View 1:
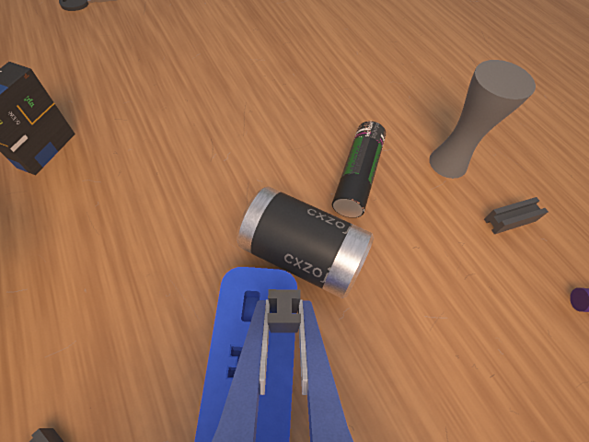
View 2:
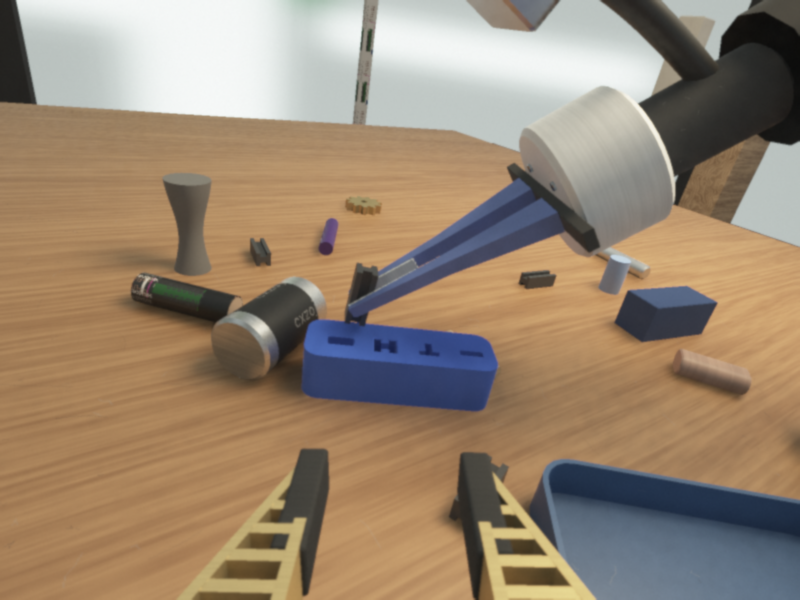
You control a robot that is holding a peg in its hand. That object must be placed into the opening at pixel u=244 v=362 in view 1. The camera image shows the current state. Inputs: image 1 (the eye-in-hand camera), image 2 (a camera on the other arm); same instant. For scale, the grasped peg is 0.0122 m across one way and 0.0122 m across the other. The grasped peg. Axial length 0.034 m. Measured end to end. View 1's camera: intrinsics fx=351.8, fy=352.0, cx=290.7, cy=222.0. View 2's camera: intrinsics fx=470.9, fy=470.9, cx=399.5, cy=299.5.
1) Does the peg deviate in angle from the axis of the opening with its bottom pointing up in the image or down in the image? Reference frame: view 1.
up
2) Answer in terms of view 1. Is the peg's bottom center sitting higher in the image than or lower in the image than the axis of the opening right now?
higher
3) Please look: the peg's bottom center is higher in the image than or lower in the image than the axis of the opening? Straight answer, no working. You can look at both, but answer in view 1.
higher
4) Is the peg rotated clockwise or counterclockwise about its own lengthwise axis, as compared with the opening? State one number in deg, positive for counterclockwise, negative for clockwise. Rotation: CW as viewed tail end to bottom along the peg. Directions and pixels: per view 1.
3
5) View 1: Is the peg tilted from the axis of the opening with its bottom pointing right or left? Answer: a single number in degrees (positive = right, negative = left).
2
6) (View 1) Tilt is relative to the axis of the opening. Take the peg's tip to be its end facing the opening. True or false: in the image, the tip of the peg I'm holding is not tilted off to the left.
True
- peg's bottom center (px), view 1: (284, 319)
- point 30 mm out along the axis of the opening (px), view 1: (238, 349)
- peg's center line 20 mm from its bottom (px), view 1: (284, 311)
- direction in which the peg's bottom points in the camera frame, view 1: [-0.02, 0.40, 0.92]
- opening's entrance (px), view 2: (385, 345)
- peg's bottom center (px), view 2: (354, 319)
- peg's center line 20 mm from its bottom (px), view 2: (361, 290)
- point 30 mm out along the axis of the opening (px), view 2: (392, 299)
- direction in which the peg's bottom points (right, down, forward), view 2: [-0.26, 0.85, 0.47]
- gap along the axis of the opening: 5.4 mm
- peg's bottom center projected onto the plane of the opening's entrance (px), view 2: (353, 327)
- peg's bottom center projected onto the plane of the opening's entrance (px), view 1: (283, 322)
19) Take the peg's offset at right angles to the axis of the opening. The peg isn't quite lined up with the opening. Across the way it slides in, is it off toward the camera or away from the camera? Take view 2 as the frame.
away
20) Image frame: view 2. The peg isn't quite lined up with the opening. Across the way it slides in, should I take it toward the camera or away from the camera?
toward
